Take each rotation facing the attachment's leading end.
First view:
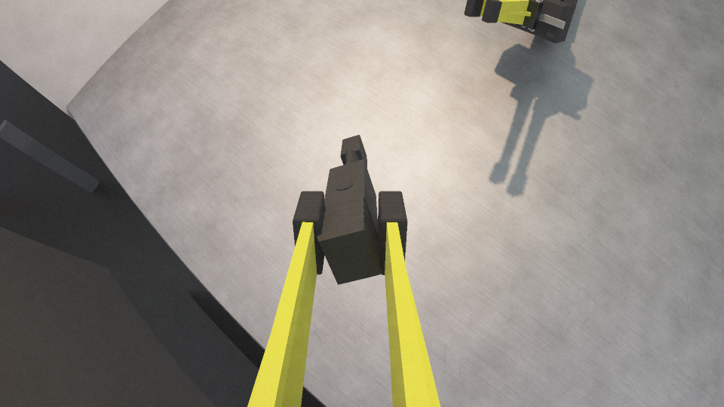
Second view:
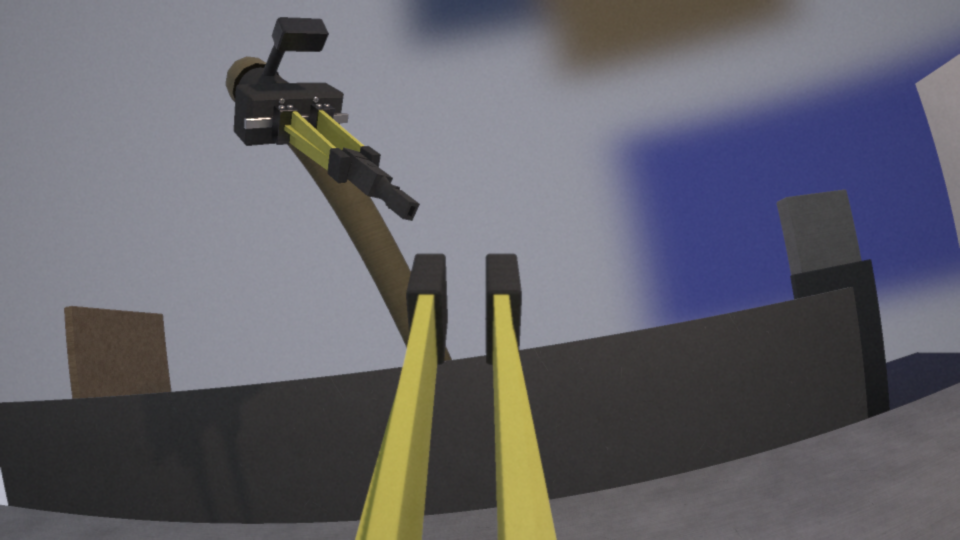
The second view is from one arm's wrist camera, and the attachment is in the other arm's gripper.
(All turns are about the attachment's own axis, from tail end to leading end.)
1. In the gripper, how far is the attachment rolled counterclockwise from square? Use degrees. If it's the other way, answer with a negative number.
-17

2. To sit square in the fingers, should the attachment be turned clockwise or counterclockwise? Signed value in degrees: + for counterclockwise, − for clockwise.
17
